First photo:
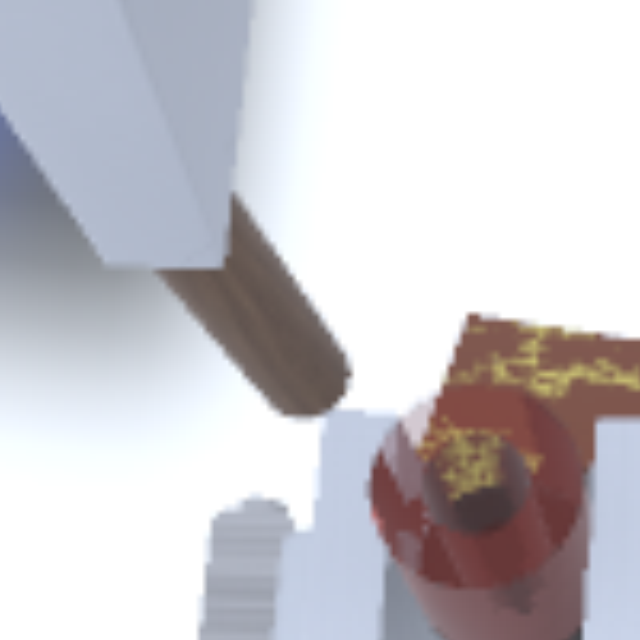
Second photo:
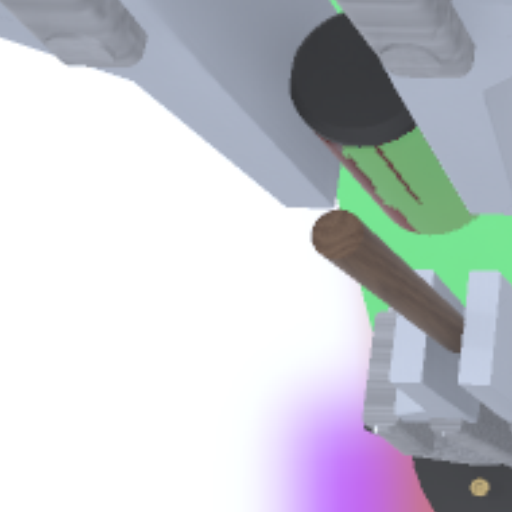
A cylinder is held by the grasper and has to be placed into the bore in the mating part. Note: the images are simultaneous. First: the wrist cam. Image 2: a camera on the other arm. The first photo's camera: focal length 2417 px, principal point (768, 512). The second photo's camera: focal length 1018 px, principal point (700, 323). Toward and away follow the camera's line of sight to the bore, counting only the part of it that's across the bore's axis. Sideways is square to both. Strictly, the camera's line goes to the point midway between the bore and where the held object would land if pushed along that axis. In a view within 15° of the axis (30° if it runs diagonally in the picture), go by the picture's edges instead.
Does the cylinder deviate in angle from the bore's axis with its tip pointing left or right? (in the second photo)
right

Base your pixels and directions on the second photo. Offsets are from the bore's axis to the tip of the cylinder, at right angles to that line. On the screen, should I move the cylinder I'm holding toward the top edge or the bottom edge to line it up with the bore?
top

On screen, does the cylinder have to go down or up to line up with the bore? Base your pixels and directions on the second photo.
Up

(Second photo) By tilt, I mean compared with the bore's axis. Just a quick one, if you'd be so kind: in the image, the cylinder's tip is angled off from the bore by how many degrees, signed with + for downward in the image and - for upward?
+3°

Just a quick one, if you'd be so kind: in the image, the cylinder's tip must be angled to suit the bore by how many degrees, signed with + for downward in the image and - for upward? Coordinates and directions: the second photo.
-3°
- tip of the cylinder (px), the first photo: (305, 375)
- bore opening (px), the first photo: (475, 483)
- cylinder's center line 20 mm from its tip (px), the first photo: (240, 291)
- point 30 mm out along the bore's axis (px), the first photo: (422, 344)
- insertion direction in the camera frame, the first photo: [-0.01, 0.27, 0.96]
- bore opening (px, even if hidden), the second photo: (437, 178)
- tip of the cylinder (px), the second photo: (337, 234)
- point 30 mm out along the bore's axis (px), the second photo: (489, 255)
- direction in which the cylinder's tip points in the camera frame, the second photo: [0.00, -0.21, -0.98]
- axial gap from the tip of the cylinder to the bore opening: 2.0 mm
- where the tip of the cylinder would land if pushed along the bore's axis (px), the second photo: (331, 228)
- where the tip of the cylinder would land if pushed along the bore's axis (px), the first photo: (309, 383)

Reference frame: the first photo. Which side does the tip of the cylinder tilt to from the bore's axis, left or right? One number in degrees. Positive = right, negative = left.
3

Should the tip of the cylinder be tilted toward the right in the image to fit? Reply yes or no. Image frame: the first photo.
no
